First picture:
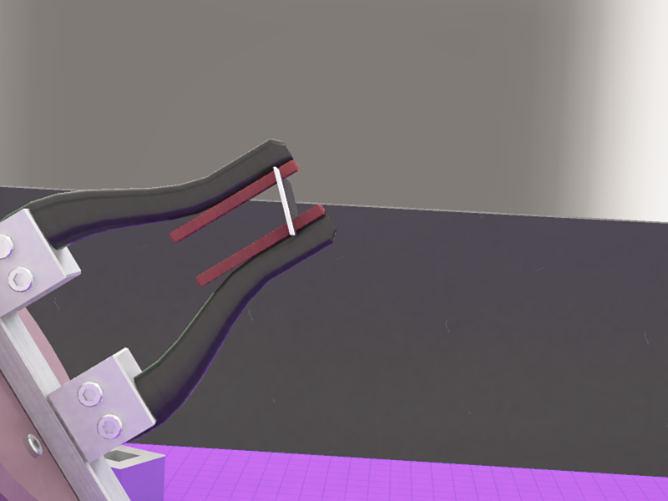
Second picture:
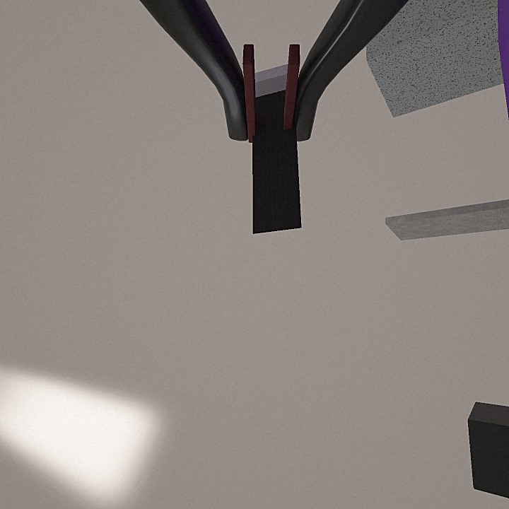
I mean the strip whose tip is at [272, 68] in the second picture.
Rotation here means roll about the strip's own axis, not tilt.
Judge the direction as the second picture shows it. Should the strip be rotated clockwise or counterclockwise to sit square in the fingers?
Clockwise
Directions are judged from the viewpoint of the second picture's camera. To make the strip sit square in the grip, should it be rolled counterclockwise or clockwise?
Clockwise
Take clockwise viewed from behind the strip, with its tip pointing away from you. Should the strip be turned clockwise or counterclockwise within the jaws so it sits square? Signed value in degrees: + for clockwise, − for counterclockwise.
17
